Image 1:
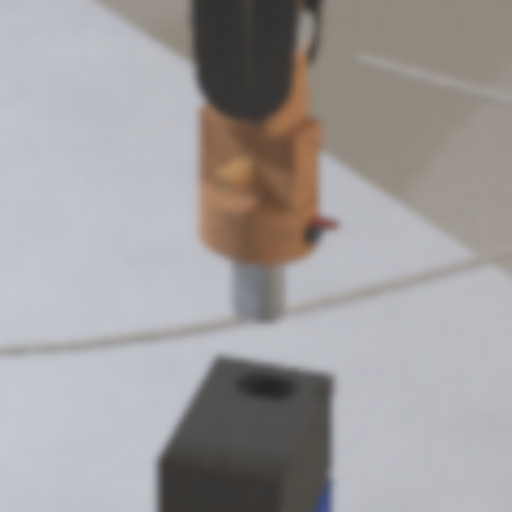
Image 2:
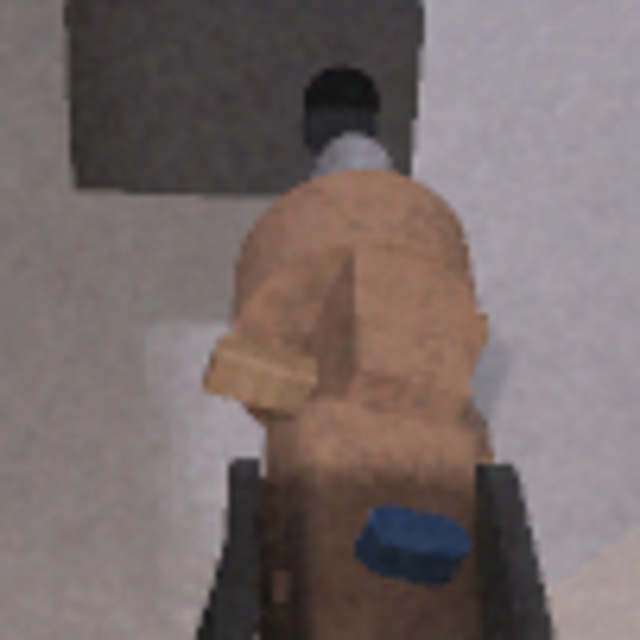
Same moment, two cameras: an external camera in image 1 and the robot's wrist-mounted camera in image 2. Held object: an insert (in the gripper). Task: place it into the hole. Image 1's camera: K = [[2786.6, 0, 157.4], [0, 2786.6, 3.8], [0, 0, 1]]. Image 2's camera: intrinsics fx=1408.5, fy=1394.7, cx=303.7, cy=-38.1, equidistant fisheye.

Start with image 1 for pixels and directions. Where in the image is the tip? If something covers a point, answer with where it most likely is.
[257, 312]

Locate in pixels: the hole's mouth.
[266, 386]

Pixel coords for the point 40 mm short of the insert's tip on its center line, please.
[259, 162]

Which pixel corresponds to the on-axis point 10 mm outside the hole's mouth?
[267, 350]

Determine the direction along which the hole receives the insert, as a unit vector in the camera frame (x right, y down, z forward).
[0.00, 0.91, 0.42]

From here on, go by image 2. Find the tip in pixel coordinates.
[346, 179]

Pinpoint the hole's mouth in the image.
[340, 115]

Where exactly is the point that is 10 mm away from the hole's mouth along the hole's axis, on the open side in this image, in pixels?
[342, 154]

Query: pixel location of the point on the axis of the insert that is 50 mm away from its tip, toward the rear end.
[360, 463]

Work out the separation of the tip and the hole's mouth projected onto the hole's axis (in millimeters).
20 mm

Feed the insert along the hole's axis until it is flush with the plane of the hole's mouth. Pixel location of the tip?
[342, 99]

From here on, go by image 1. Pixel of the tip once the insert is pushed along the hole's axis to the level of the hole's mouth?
[256, 384]

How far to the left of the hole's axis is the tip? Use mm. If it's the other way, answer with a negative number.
2

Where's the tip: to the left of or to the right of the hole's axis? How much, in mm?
Left, 2 mm

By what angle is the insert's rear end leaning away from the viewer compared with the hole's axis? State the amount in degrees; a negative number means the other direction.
0

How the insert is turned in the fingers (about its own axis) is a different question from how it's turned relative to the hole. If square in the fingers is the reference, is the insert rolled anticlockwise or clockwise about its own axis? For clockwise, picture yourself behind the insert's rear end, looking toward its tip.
Clockwise

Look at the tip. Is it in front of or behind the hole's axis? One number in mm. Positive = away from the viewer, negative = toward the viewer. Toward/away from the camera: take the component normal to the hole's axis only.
1

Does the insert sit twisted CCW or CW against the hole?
It sits twisted 17° CW.

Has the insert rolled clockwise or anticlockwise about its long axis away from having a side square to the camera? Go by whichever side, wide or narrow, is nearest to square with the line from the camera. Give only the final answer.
Clockwise

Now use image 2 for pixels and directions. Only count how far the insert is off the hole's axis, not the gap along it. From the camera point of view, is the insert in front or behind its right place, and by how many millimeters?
In front, 3 mm

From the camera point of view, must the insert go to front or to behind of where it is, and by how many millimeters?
To behind, 3 mm
